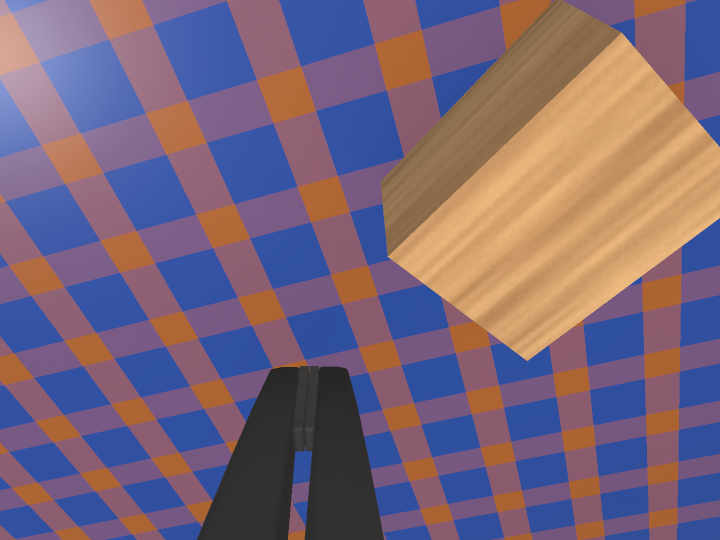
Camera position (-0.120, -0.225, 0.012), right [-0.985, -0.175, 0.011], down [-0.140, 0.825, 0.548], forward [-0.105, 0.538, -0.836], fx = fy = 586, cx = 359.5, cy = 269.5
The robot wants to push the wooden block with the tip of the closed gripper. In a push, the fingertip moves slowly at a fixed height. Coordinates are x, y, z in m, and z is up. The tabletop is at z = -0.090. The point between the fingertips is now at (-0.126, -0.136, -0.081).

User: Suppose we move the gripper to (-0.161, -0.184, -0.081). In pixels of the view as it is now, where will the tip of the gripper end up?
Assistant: (541, 205)

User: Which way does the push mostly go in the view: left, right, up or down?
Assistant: right

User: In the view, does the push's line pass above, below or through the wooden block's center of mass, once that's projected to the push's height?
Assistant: Below it

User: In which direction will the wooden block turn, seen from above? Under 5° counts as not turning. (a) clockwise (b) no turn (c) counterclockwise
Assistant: c
